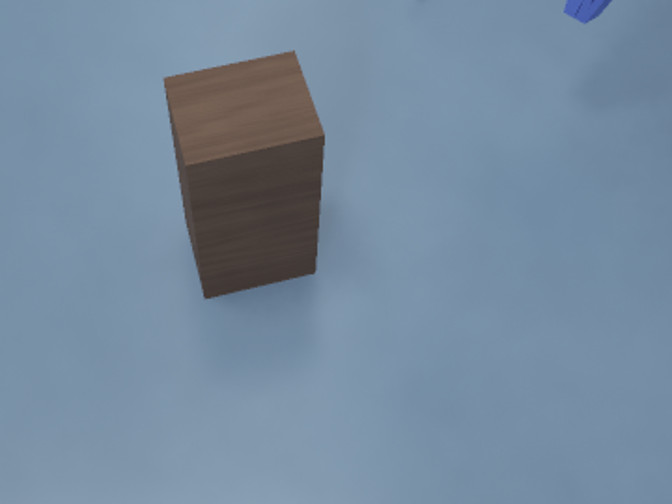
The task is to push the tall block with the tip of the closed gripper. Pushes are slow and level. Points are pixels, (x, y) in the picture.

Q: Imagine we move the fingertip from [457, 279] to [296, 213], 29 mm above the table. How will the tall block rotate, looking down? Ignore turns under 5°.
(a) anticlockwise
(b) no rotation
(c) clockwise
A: b
